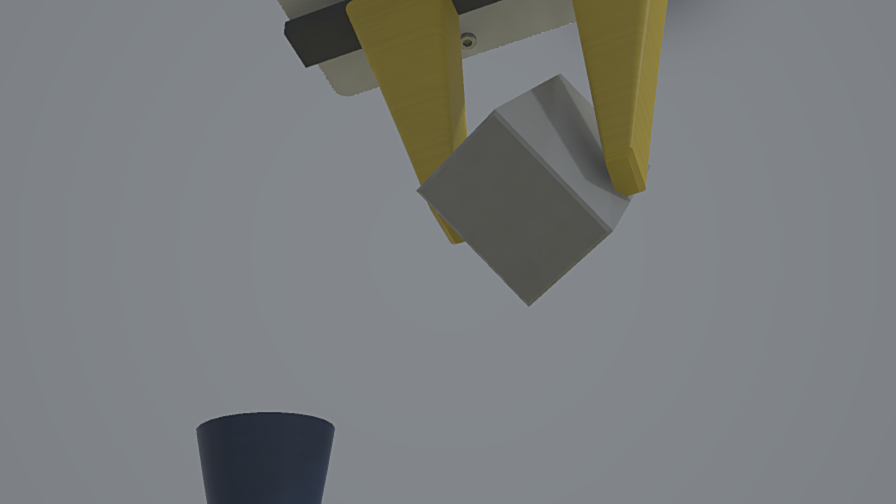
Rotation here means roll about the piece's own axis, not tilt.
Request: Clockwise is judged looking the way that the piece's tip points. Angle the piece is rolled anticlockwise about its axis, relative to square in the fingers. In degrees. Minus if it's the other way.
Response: -28
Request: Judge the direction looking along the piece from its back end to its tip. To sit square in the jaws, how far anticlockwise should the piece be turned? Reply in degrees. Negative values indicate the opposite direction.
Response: 28
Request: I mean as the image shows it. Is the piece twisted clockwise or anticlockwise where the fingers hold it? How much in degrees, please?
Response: anticlockwise, 28°
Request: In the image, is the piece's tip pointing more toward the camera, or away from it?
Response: toward
